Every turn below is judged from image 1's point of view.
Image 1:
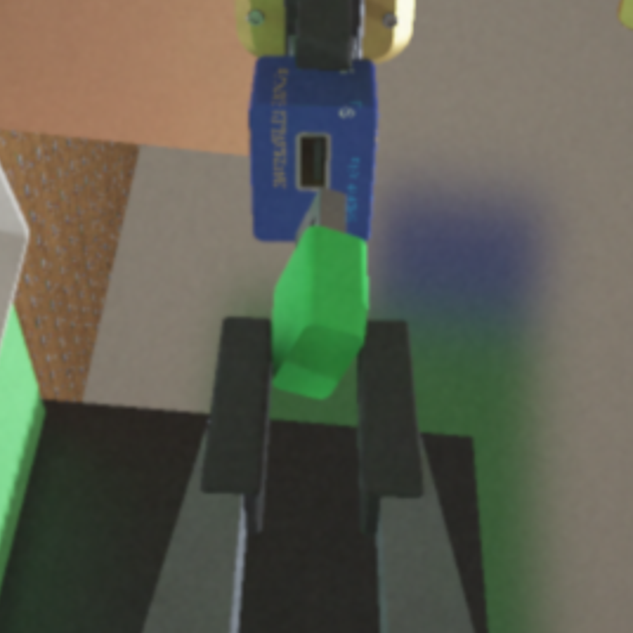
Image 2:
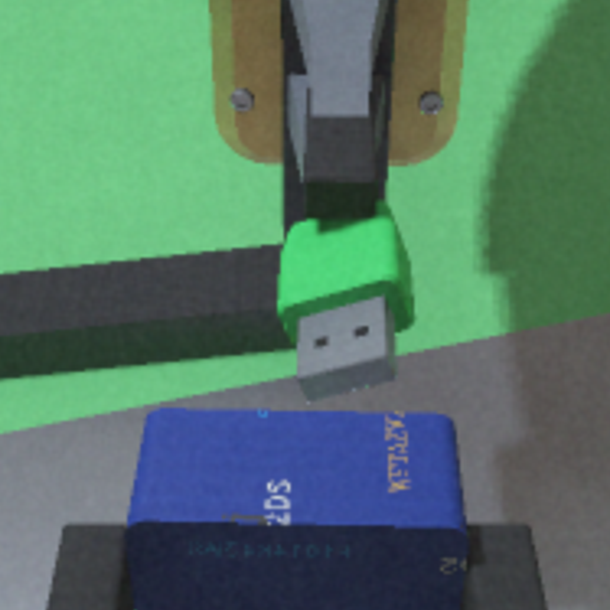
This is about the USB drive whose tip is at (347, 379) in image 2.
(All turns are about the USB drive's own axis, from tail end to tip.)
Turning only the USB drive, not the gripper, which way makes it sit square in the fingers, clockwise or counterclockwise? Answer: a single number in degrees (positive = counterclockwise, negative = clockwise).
20.6
